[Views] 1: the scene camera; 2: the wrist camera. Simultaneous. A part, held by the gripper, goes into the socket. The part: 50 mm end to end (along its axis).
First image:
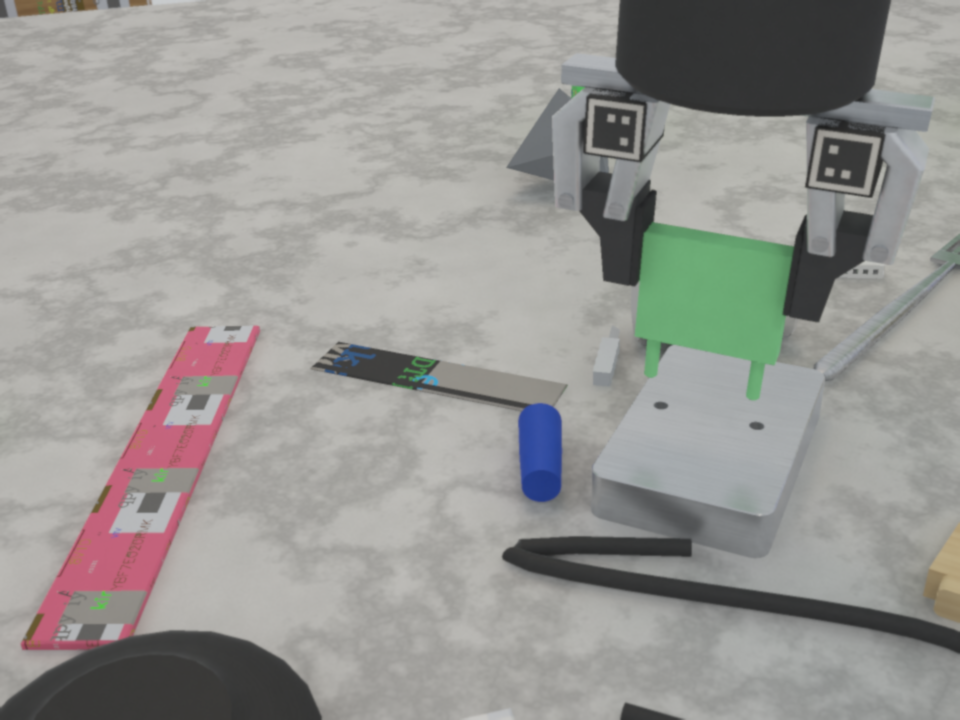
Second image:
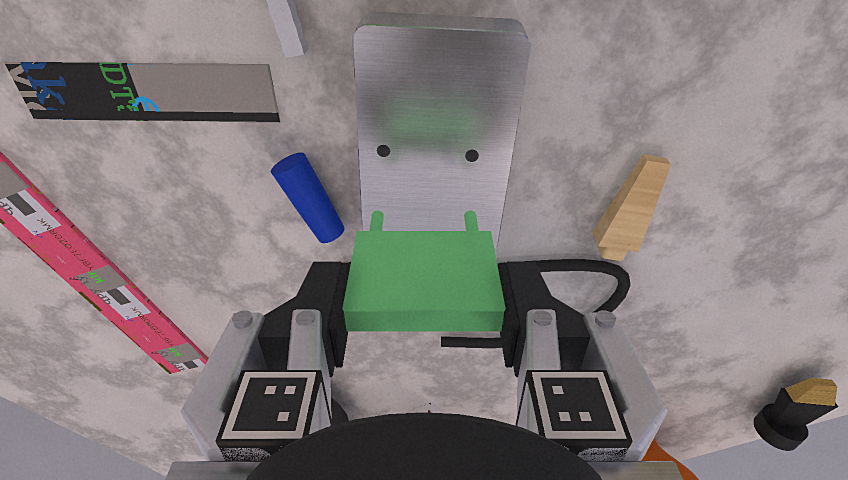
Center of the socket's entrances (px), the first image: (708, 415)
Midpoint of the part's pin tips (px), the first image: (700, 386)
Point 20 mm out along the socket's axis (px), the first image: (712, 363)
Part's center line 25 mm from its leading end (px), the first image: (710, 315)
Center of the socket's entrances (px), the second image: (427, 153)
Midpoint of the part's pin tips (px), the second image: (424, 214)
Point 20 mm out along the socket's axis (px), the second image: (425, 181)
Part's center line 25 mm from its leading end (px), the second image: (424, 260)
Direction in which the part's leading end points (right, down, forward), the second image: [0.00, -0.61, 0.79]
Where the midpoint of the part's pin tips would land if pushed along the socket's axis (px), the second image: (426, 185)
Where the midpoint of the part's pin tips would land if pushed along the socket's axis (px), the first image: (696, 437)
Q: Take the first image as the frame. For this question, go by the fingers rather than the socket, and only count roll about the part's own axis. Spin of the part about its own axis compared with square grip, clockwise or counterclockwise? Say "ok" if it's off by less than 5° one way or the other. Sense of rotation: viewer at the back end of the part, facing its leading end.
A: ok
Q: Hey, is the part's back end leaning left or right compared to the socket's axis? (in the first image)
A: Right
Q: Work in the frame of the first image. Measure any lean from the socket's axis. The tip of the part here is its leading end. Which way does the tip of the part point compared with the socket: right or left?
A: Left
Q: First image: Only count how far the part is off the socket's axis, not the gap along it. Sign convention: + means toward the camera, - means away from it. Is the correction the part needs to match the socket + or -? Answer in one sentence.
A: The correction is -.
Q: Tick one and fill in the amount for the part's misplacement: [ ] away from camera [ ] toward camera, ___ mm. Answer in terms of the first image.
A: Toward camera, 13 mm
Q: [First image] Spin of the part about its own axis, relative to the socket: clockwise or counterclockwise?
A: Counterclockwise
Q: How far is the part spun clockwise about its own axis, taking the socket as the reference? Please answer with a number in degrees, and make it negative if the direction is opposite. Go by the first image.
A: -2.2
